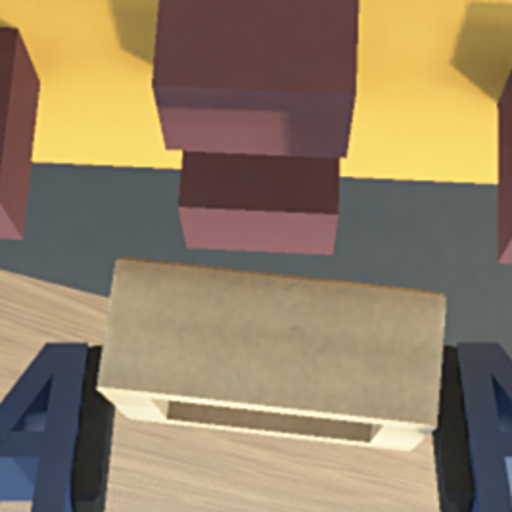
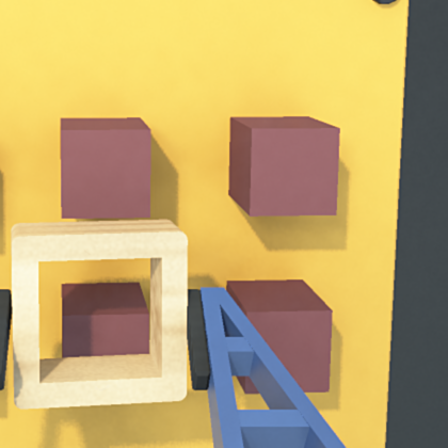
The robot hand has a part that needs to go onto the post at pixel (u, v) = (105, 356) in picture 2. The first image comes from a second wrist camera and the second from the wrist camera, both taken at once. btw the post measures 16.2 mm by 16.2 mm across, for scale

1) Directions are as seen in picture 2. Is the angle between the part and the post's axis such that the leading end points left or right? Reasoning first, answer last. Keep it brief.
Leading end at (93, 300)
10 mm back along its center line: (100, 319)
If it were straight, that would be at (96, 322)
The difference has a component of 4.4 px right
At about 6.37 px/mm, that's 4.4 / 6.37 = 0.7 mm
Its rear end leans asin(0.7 / 10) = 4° that way, so its leading end points left
Final answer: Left
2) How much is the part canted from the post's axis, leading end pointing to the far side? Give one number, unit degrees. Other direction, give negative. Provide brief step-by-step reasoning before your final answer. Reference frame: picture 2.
If it were straight, the part would be seen about 19° from end-on
It's seen about 17° from end-on
Its rear end leans 19 - 17 = 2° to the near side, so its leading end points to the far side
Final answer: +2
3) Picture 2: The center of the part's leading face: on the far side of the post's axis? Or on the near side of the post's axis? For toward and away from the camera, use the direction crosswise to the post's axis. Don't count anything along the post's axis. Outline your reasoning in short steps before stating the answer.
Picture 2: leading end at (93, 300), post at (105, 356)
Picture 1: leading end at (280, 302), post at (255, 124)
Let g be the gap along the axis, d the offset away from picture 2's camera, and s the offset to the right in picture 2
s ≈ -0.8 mm
In picture 2 it looks -9.3 mm out along the axis: 0.39 g + 0.92 d + 0.01 s = -9.3
In picture 1 it looks 15.9 mm out along the axis: 0.94 g - 0.33 d + 0.05 s = 15.9
Solving: g = 11.7 mm, d = -15.0 mm
Final answer: Near side
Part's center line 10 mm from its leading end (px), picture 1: (268, 414)
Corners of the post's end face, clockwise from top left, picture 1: (151, 85), (356, 95), (346, 158), (165, 150)
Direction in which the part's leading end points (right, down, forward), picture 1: [0.11, -0.94, 0.31]
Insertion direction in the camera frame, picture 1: [0.05, -0.93, 0.36]
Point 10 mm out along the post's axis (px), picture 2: (109, 379)
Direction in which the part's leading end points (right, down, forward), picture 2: [-0.11, -0.09, 0.99]
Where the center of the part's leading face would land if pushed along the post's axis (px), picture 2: (90, 279)
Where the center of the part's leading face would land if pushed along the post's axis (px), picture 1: (286, 178)
